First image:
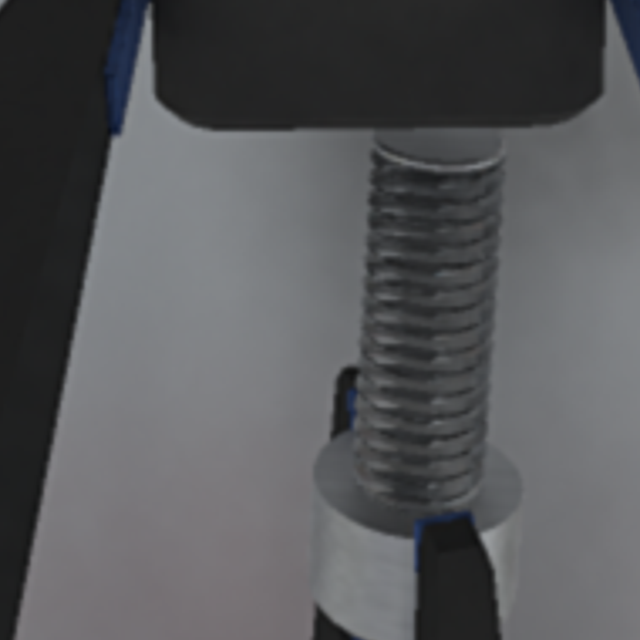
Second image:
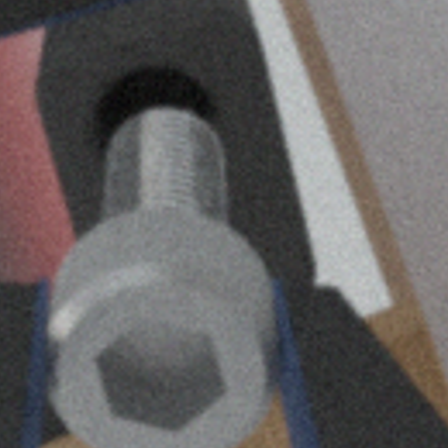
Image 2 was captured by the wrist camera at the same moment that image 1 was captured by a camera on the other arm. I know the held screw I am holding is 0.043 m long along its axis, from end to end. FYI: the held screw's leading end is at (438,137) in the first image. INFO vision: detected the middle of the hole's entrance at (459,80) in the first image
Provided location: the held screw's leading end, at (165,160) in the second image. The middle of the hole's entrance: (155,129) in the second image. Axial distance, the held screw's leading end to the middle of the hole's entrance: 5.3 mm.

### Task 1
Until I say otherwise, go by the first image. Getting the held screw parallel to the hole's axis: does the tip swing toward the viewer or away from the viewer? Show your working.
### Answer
Tip at (438,137)
30 mm back along its center line: (418,461)
If it were straight, that would be at (440,451)
The difference has a component of 11.9 px toward the viewer
At about 6.8 px/mm, that's 11.9 / 6.8 = 1.8 mm
Its rear end leans asin(1.8 / 30) = 3° that way, so its tip points away from the viewer
Answer: toward
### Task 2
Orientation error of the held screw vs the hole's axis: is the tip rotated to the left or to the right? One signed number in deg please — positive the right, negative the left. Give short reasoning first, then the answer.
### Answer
Tip at (438,137)
30 mm back along its center line: (418,461)
If it were straight, that would be at (440,451)
The difference has a component of 21.2 px to the left
At about 11.28 px/mm, that's 21.2 / 11.28 = 1.9 mm
Its rear end leans asin(1.9 / 30) = 4° that way, so its tip points to the right
Answer: 4
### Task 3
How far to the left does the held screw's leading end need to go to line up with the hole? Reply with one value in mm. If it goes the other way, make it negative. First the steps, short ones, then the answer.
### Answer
Tip at (438,137), hole at (459,80)
Gap along the axis ≈ 5.3 mm
Pushed straight in, it lands at (438,78)
Its miss has a component of 21.0 px to the left
Scale that way ≈ 11.79 px/mm
Offset = 21.0 / 11.79 = 1.8 mm
Answer: -1.8
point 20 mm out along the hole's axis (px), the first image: (459,296)
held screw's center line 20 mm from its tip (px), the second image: (163,247)
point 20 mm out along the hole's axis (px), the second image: (160,195)
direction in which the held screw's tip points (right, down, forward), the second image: [0.08, -0.40, 0.91]
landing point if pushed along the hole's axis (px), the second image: (163,143)
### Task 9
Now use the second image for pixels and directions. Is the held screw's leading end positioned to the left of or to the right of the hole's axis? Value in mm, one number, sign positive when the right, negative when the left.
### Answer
0.7
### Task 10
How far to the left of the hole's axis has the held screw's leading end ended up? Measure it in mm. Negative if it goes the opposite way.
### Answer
-0.7
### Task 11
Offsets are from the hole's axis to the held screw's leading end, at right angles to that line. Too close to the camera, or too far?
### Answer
Too far.
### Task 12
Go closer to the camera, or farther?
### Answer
Closer.
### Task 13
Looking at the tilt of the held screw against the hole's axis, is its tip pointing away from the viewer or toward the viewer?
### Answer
toward
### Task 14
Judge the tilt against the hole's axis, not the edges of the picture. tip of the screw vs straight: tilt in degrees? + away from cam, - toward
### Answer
-4°
